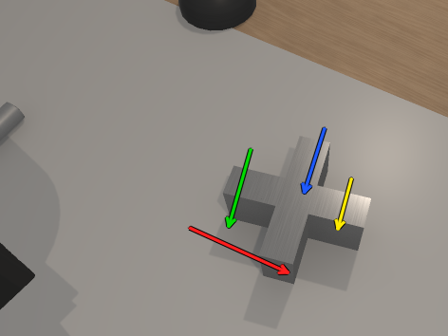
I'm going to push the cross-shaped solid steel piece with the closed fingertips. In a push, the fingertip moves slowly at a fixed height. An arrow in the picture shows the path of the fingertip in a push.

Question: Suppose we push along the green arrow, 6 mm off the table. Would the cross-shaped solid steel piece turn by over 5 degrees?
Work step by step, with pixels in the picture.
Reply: The push goes from [250, 149] to [228, 226].
In the picture, it goes mostly down.
The center of mass is at [296, 208]. Projected to the push's height, it's at [297, 216].
The push's line passes left of the center of mass.
Pushing down, left of the center of mass, turns it counterclockwise.
Answer: Yes.
